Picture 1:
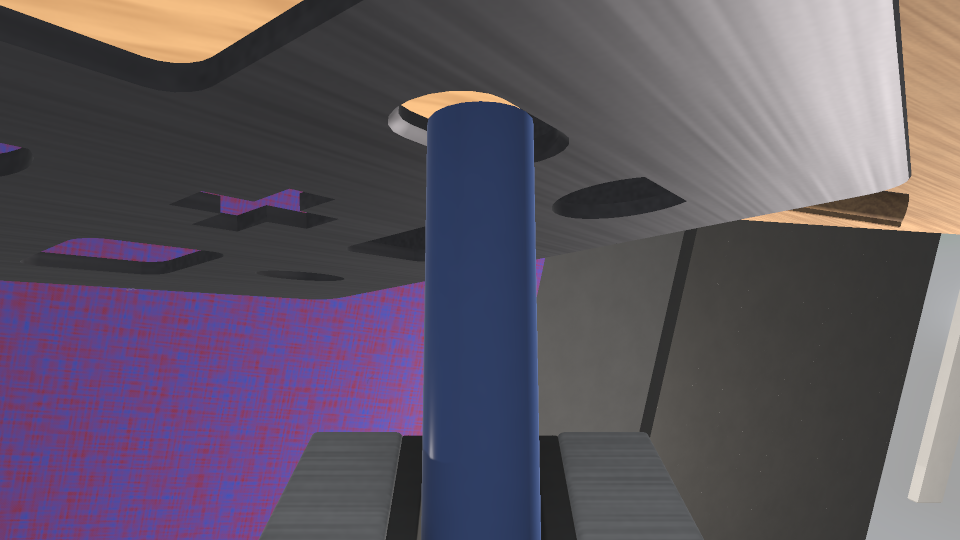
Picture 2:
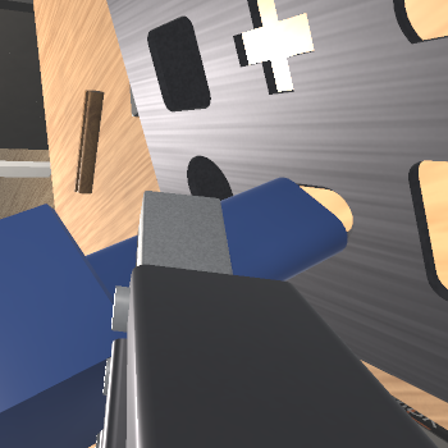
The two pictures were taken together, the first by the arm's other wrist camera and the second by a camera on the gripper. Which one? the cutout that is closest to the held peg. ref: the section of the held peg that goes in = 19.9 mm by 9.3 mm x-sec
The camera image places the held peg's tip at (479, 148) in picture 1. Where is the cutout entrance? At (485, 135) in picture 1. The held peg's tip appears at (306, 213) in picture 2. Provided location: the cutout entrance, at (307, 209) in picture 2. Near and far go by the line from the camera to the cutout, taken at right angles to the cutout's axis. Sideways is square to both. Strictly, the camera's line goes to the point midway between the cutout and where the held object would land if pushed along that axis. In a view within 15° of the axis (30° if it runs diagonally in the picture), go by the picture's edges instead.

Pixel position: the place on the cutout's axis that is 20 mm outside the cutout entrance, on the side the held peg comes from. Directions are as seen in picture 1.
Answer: (502, 338)

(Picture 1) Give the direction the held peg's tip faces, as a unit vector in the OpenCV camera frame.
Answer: [0.00, -0.98, 0.18]

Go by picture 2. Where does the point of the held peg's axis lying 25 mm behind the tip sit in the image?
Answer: (212, 256)

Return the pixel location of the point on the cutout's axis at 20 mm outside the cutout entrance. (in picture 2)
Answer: (232, 245)

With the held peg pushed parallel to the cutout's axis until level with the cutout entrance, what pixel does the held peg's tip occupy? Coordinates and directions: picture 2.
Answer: (312, 210)

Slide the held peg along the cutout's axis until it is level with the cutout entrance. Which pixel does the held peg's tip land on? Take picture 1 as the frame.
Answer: (478, 131)

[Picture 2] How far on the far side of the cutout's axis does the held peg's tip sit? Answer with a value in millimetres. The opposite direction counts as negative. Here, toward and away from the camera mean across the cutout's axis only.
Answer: -1.1

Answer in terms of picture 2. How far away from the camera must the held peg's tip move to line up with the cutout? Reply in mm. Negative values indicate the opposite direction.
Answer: 1.1

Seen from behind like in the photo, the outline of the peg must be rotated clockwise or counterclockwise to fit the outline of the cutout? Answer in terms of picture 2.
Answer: counterclockwise

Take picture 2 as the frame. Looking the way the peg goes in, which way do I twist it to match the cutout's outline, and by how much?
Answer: Counterclockwise, 36°

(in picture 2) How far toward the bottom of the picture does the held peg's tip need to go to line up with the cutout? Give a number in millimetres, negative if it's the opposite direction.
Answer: -0.6

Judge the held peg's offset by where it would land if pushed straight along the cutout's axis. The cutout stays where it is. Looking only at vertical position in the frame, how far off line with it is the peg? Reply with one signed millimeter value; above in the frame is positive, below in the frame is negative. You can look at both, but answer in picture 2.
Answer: -0.6 mm

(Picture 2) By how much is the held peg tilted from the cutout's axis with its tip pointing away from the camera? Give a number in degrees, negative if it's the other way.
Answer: 5

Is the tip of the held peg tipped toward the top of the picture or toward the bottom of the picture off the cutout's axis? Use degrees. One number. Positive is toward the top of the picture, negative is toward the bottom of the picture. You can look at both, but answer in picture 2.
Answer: -1

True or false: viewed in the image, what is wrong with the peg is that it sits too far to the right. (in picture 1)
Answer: False

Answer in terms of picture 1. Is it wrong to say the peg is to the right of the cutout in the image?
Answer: Yes
